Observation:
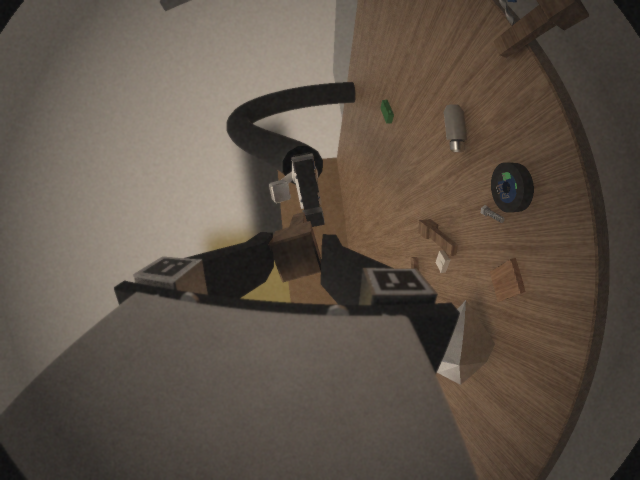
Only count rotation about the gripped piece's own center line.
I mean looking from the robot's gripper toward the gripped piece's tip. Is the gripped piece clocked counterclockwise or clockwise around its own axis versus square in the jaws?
Counterclockwise
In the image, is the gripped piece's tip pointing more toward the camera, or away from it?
Away
